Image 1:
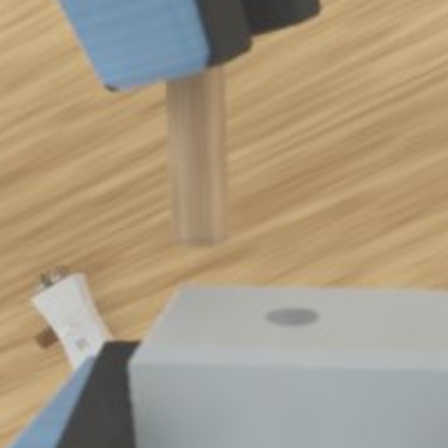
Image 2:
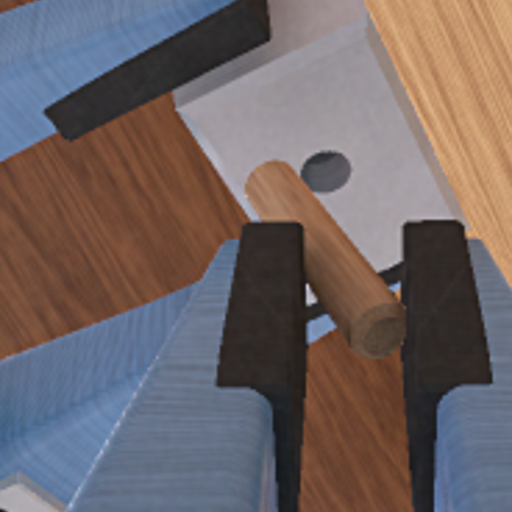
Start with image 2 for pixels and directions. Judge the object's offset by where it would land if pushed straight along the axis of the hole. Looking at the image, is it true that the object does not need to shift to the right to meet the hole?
No
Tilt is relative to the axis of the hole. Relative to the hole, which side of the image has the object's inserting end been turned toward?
Left
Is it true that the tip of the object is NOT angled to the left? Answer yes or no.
no
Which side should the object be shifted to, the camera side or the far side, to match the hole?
The far side, 8.3 mm.
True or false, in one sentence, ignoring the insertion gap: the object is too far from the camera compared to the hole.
False, it is not too far from the camera.
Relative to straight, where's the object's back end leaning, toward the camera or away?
It's leaning toward the camera.
